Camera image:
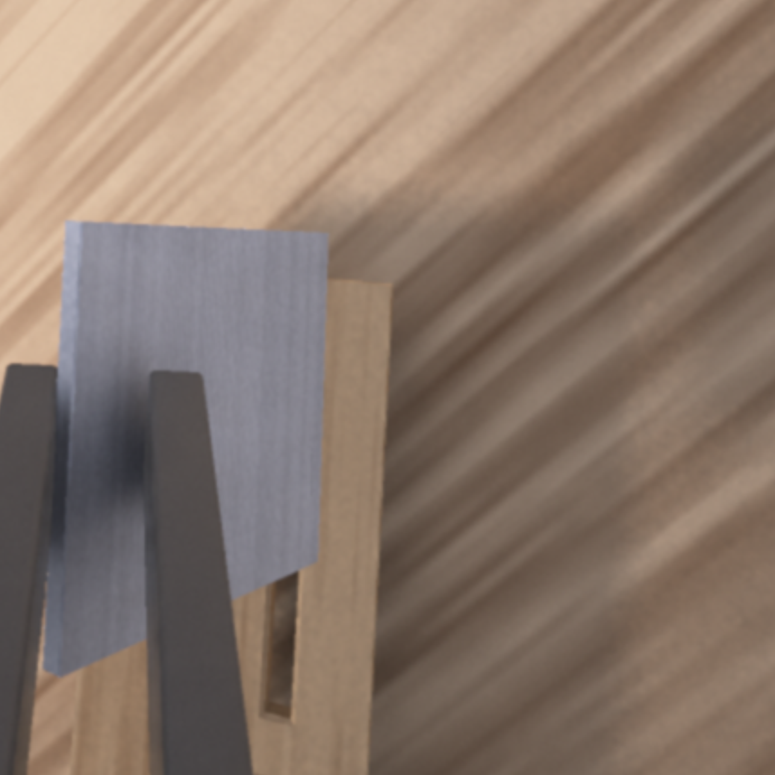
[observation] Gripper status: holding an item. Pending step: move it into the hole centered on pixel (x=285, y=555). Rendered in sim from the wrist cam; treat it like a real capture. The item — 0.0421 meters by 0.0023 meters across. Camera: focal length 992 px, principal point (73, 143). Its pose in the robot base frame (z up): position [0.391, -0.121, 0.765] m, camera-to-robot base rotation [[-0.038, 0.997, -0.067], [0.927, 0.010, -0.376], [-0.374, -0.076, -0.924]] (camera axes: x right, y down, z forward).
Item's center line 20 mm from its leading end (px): (231, 410)
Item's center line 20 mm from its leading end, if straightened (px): (289, 421)
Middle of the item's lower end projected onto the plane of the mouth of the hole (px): (324, 385)
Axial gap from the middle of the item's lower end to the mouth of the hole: 7 mm
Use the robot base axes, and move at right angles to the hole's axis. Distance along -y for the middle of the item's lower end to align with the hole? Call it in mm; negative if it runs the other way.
5
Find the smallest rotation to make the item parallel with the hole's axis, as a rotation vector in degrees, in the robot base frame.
[-20, 1, 0]
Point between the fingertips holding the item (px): (102, 419)
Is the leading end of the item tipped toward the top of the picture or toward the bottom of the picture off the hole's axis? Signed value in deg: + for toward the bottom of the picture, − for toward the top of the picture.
2
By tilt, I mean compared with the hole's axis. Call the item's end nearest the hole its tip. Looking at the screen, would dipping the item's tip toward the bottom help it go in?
No
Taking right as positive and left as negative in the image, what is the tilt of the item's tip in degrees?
20°
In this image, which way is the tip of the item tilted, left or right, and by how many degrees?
Right, 20 degrees
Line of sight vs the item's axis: 30°
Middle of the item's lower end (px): (316, 393)
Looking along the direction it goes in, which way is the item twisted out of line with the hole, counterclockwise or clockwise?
It's twisted 2° counterclockwise out of line.
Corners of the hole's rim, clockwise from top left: (281, 395), (308, 398), (290, 721), (263, 714)
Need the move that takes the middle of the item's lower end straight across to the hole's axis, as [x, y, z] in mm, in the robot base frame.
[23.7, -4.7, 0.0]
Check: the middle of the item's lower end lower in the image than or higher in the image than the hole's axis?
Higher
